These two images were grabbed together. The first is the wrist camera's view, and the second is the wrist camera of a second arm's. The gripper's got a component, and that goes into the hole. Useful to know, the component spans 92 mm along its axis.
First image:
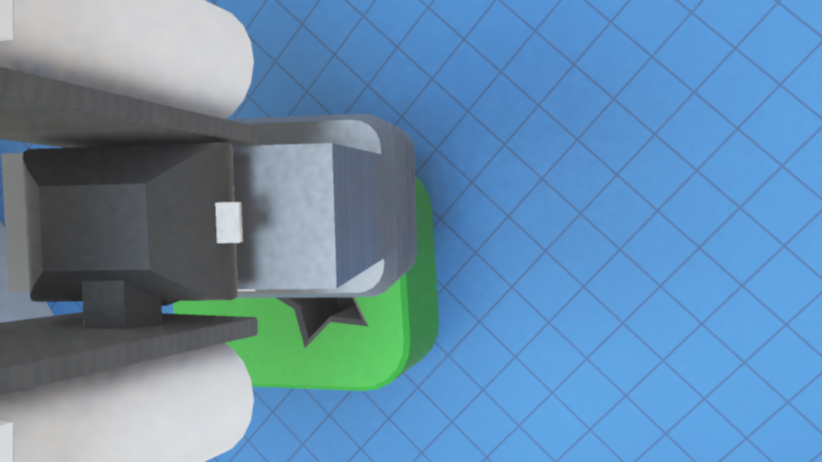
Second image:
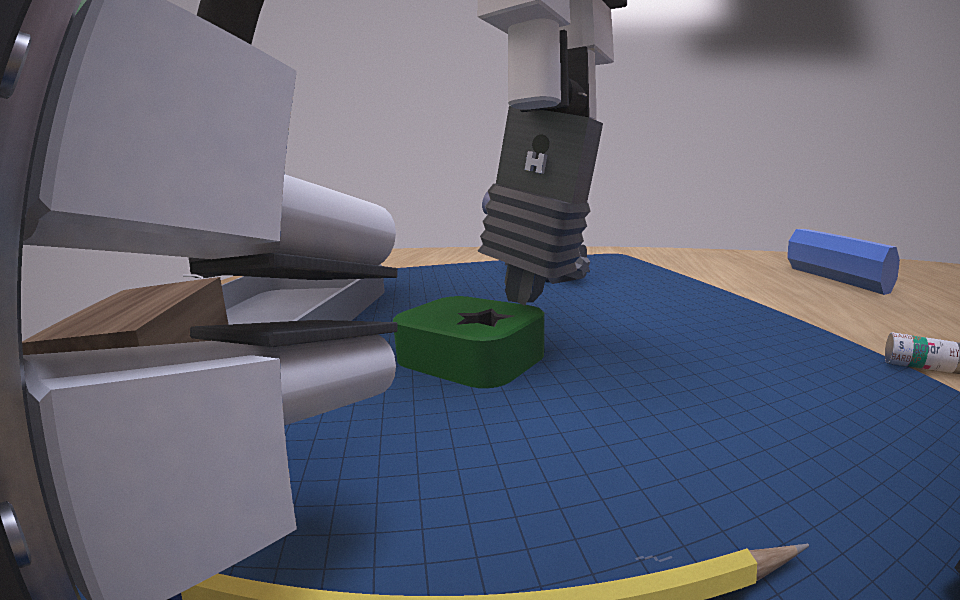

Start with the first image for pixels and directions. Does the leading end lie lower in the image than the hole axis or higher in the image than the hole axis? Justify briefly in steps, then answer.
Leading end at (332, 200), hole at (318, 288)
Gap along the axis ≈ 3.6 mm
Pushed straight in, it lands at (340, 199)
Its miss has a component of 80.8 px up in the image
Scale that way ≈ 4.95 px/mm
Offset = 80.8 / 4.95 = 16.3 mm
Final answer: Higher

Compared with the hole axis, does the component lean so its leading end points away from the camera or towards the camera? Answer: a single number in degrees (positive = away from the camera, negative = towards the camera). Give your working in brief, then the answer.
If it were straight, the component would be seen about 26° from end-on
It's seen about 12° from end-on
Its rear end leans 26 - 12 = 14° towards the camera, so its leading end points away from the camera
Final answer: 14

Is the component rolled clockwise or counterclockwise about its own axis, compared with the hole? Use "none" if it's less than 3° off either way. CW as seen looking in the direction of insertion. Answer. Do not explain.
none

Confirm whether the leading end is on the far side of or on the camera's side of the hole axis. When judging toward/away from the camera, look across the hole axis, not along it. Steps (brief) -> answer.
The first image: leading end at (332, 200), hole at (318, 288)
The second image: leading end at (519, 299), hole at (483, 317)
Let g be the gap along the axis, d the offset away from the first image's camera, and s the offset downward in the first image
s ≈ -16.3 mm
In the first image it looks -8.2 mm out along the axis: 0.47 g + 0.88 d + 0.09 s = -8.2
In the second image it looks 6.7 mm out along the axis: 0.95 g + 0.13 d - 0.27 s = 6.7
Solving: g = 3.7 mm, d = -9.6 mm
Final answer: Camera's side

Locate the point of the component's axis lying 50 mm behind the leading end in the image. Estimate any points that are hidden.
(252, 209)

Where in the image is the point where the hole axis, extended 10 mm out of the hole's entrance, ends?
(294, 296)

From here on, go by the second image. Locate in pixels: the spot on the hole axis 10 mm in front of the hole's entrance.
(482, 293)

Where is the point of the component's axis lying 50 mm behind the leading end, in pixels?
(542, 182)

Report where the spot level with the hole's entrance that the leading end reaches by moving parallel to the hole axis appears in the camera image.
(519, 308)
